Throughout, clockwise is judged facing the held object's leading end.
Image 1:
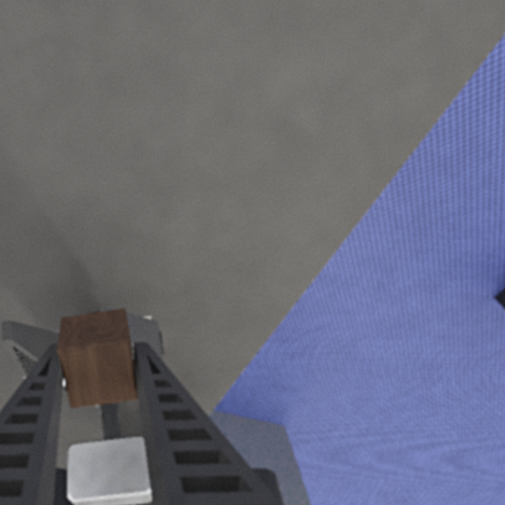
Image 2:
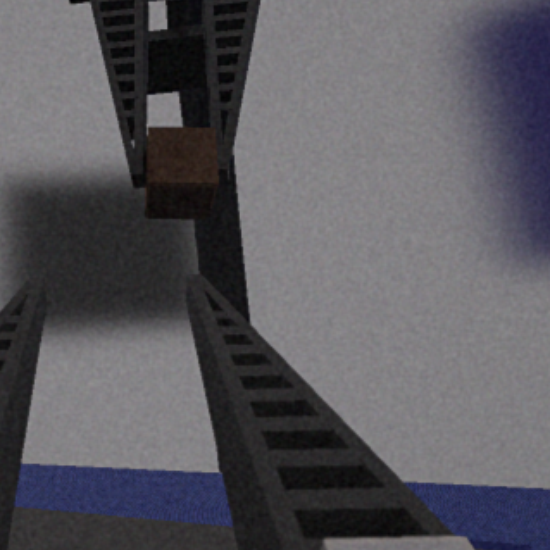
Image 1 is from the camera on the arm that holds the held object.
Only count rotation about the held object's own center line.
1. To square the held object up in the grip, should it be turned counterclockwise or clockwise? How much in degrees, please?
counterclockwise, 8 degrees
